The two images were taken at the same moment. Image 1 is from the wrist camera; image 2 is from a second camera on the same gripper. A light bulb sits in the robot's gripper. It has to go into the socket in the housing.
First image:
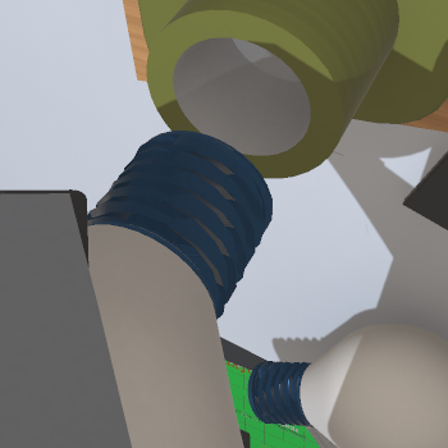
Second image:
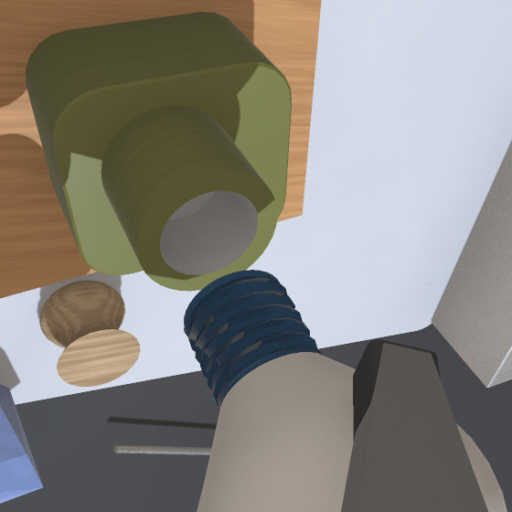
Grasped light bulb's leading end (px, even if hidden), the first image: (202, 187)
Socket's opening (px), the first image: (238, 98)
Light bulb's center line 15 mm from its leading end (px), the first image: (144, 276)
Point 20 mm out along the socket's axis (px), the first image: (166, 200)
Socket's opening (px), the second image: (210, 234)
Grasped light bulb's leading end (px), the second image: (233, 306)
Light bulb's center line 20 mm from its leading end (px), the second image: (286, 409)
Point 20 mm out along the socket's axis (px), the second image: (259, 313)
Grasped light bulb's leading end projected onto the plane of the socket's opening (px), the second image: (194, 240)
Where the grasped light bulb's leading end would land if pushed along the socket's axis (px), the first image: (261, 101)
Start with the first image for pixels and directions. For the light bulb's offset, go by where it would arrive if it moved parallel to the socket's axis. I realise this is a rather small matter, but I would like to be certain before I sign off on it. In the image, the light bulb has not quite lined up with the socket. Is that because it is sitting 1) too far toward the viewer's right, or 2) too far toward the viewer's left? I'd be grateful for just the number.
1
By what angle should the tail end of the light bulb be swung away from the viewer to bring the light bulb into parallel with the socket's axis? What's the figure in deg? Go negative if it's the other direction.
3
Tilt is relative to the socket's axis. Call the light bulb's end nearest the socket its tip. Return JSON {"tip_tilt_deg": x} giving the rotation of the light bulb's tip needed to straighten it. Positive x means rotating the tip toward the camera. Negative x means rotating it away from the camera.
{"tip_tilt_deg": 3}
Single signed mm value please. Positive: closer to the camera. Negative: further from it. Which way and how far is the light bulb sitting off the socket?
1.7
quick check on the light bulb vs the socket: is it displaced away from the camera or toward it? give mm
toward the camera, 1.7 mm
